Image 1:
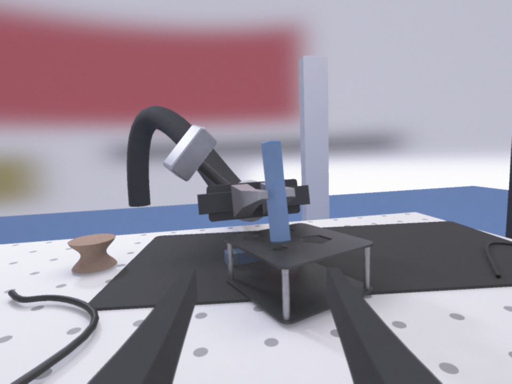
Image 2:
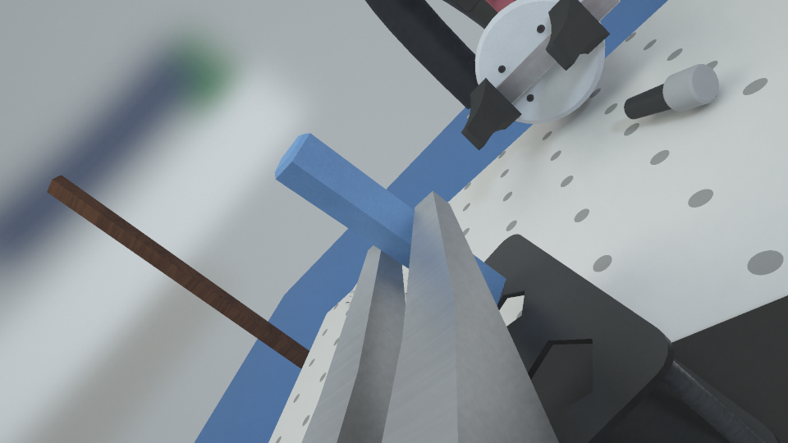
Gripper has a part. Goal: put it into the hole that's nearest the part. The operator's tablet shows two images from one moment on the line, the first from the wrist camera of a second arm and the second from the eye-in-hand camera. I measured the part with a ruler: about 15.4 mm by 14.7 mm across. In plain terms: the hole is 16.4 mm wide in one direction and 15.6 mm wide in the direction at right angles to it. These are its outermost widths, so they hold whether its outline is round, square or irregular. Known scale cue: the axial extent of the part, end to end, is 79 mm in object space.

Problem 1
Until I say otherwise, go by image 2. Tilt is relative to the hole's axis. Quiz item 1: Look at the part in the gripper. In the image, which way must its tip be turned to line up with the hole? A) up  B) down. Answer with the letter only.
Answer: B
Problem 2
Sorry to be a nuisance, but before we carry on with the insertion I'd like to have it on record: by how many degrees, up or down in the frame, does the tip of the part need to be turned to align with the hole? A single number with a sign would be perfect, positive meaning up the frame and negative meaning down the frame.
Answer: -4°
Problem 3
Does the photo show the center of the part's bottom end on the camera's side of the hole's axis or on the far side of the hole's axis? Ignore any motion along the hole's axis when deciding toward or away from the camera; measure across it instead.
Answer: Far side
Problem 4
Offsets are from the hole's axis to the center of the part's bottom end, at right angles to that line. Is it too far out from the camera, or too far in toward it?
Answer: Too far out from the camera, 4.4 mm.
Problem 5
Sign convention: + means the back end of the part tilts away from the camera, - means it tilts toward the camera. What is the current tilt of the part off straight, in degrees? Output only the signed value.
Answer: -10
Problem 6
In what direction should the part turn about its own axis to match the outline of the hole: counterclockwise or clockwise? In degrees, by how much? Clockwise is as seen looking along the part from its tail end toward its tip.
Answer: 21° counterclockwise
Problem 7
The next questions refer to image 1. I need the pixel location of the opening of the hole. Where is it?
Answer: [278, 247]
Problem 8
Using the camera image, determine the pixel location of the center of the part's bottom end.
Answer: [280, 241]
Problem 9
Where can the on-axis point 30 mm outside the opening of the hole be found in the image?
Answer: [276, 210]
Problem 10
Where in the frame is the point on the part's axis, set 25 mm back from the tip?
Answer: [277, 209]
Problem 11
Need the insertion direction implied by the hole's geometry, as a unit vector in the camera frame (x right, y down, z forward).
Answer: [0.04, 0.99, 0.13]
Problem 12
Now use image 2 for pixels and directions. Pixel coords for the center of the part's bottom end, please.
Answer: [489, 293]
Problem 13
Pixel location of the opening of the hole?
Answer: [506, 310]
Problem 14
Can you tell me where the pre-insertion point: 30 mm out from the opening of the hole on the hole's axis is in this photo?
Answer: [438, 254]
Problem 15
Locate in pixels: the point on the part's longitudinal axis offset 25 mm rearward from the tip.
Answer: [435, 255]
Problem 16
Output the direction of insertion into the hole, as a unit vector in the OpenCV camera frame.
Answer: [0.75, 0.62, 0.20]
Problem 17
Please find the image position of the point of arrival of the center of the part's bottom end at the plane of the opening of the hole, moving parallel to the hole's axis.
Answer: [502, 304]
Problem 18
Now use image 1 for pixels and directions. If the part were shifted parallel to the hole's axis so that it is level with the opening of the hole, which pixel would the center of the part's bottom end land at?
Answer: [281, 249]
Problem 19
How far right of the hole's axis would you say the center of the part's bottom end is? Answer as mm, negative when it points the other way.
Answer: +2.4
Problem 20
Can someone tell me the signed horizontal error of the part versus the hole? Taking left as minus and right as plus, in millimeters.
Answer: +2.4 mm
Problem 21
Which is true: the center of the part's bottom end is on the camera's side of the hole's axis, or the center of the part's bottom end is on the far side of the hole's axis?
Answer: Camera's side
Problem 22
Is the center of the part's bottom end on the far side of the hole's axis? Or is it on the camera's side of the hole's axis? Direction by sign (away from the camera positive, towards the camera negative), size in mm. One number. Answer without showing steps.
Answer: -3.8
